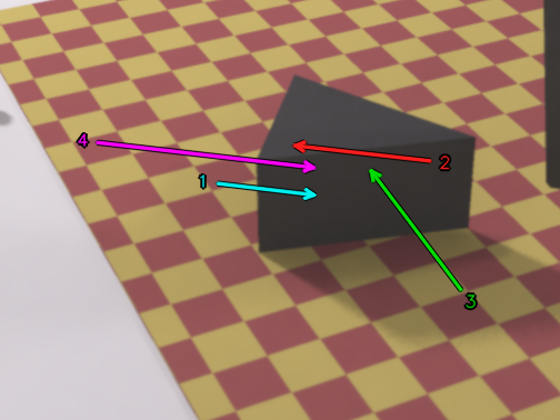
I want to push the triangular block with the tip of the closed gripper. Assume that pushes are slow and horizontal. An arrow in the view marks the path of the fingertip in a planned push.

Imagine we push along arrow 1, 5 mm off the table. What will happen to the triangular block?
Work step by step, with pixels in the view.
The push goes from (218, 183) to (314, 194).
In the view, it goes mostly right.
The center of mass is at (341, 168). Projected to the push's height, it's at (340, 198).
The push's line passes through the center of mass.
Pushing right, through the center of mass, slides it with almost no turn.
Answer: It slides along with almost no turn.
